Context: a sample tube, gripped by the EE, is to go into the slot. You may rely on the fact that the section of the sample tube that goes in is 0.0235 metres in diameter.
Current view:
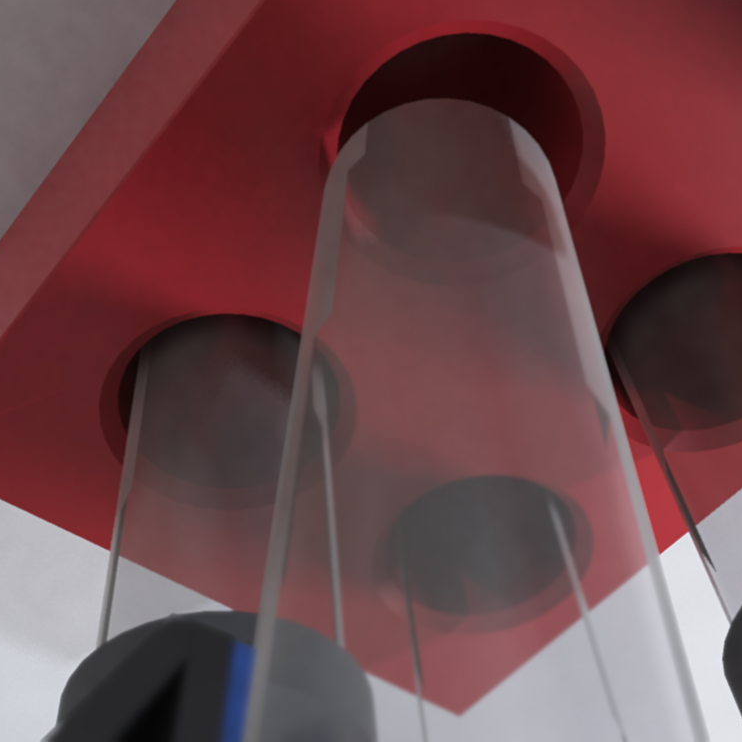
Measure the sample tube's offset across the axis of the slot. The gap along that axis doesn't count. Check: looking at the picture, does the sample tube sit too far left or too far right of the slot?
Too far left
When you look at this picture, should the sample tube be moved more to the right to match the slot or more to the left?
right
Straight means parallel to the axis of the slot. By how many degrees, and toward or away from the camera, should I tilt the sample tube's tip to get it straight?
5 degrees, toward the camera.
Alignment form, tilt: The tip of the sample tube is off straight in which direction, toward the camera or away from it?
The tip is off straight by 5° away from the camera.
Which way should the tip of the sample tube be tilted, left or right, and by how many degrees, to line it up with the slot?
Left, 5 degrees
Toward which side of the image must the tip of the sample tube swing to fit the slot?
Left
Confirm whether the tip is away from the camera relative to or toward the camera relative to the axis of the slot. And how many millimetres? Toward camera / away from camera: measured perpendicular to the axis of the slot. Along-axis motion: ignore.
Toward, 1.2 mm
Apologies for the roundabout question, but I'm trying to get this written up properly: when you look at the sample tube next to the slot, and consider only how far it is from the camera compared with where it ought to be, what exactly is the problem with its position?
It's too close to the camera
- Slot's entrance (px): [463, 162]
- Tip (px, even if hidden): [440, 208]
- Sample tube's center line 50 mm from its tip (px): [459, 540]
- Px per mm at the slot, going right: 9.3
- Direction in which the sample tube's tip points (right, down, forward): [0.00, -0.53, 0.85]
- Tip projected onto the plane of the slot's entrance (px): [428, 163]
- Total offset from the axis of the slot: 3.9 mm
